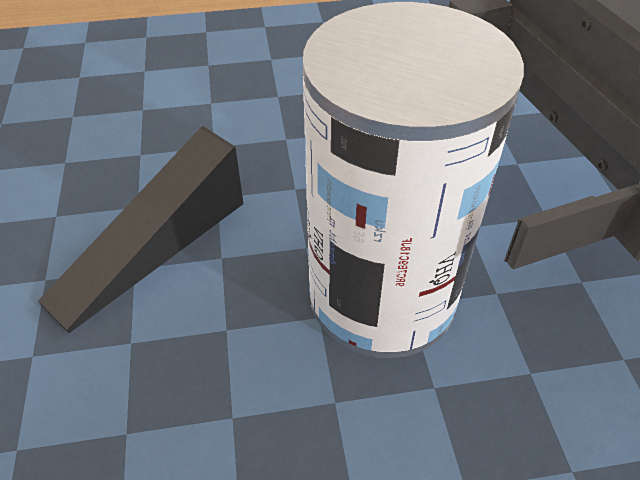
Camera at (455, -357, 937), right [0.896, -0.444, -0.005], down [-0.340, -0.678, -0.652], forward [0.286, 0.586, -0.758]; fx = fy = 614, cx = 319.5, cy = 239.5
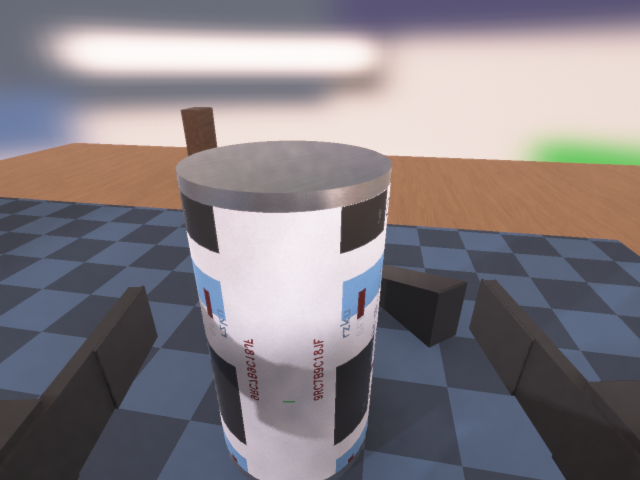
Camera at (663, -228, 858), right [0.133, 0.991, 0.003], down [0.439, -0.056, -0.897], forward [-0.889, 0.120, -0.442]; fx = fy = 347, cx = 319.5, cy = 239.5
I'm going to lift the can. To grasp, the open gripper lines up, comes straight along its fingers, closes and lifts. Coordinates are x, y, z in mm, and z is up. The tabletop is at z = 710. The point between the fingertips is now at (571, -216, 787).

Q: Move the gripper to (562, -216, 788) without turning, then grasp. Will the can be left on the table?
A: No
